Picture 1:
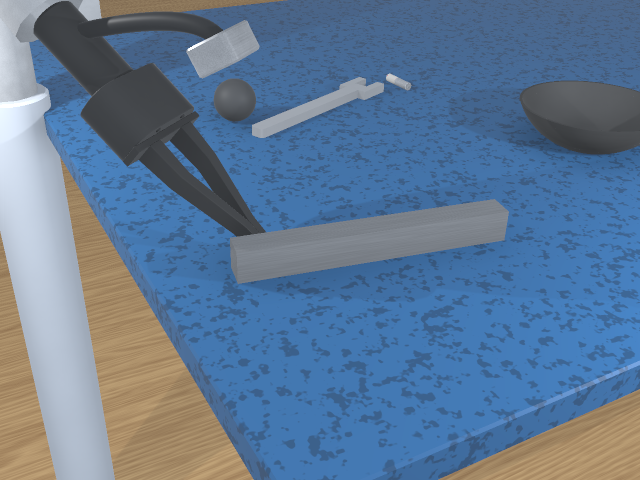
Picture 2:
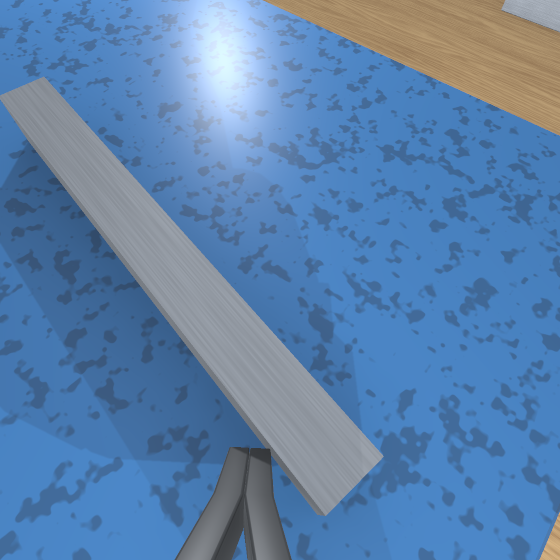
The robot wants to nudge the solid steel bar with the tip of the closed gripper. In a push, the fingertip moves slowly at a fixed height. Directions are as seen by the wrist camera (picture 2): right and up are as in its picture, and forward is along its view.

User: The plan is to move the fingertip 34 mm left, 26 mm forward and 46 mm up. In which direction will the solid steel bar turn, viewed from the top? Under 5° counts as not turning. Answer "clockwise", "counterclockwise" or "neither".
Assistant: neither
